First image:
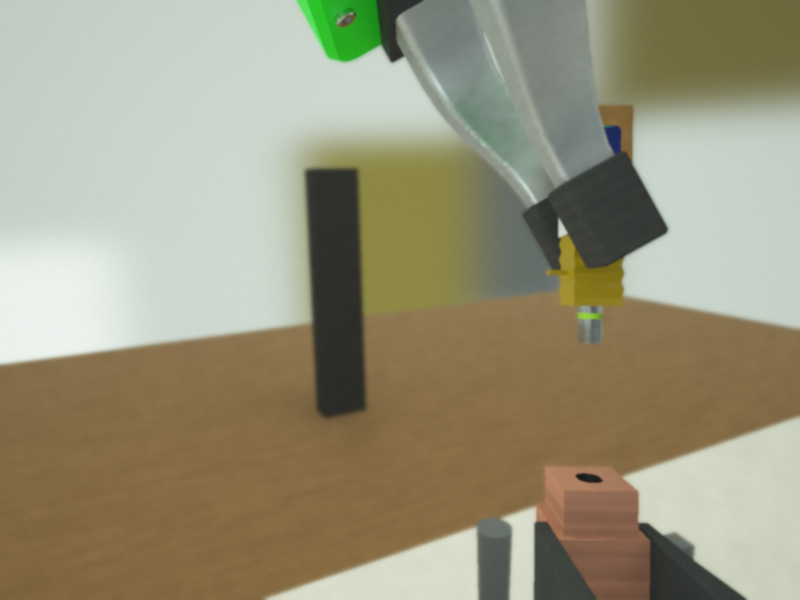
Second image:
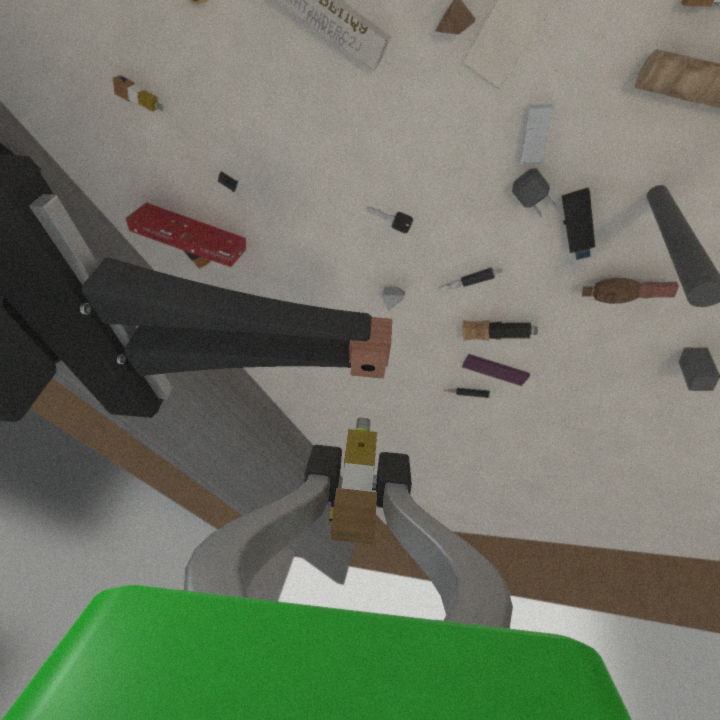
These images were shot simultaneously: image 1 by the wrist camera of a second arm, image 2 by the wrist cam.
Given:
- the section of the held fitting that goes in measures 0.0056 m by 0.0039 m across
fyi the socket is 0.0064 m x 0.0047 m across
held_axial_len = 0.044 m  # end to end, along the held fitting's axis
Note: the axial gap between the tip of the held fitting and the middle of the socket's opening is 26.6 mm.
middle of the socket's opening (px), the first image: (588, 478)
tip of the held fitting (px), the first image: (589, 342)
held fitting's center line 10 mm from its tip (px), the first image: (590, 291)
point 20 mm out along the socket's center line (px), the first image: (589, 376)
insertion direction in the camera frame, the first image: [-0.01, 1.00, 0.01]
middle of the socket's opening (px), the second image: (368, 367)
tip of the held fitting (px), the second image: (363, 420)
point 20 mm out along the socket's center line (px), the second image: (364, 406)
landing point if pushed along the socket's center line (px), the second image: (368, 368)
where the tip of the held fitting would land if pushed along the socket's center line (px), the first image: (588, 477)
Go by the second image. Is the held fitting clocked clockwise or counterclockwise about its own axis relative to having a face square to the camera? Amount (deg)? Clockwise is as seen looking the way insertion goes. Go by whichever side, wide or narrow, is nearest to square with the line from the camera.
Unclear from this view: somewhere between 15.0° clockwise and 15.0° counterclockwise. I'd look again from closer, or from another side.
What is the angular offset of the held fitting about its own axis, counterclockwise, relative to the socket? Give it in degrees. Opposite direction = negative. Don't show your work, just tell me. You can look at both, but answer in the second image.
0.0
